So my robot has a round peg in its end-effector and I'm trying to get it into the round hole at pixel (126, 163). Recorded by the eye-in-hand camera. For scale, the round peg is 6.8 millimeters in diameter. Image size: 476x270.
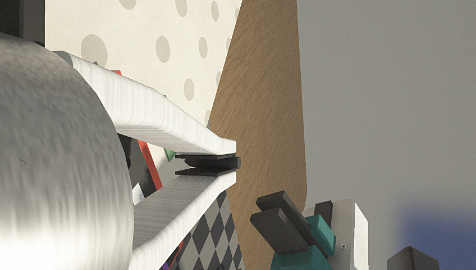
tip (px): (185, 160)
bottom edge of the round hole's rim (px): (126, 169)
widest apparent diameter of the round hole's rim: 13 px
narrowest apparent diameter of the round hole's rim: 8 px
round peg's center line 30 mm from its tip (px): (232, 162)
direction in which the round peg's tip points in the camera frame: [-0.95, 0.00, 0.31]
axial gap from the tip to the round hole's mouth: 31.7 mm
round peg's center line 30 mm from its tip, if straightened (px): (231, 164)
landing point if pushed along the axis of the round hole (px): (140, 157)
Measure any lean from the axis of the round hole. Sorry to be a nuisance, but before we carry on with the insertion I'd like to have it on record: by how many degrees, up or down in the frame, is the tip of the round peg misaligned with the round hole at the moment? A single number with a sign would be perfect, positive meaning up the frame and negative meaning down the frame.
-2°
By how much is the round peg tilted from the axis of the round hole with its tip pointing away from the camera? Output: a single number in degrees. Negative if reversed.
-1
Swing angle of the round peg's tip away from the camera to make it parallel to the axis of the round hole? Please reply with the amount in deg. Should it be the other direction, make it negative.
+1
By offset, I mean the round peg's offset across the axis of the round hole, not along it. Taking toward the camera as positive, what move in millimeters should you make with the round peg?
12.7 mm
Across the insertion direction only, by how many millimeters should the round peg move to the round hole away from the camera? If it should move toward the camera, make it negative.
-12.7 mm
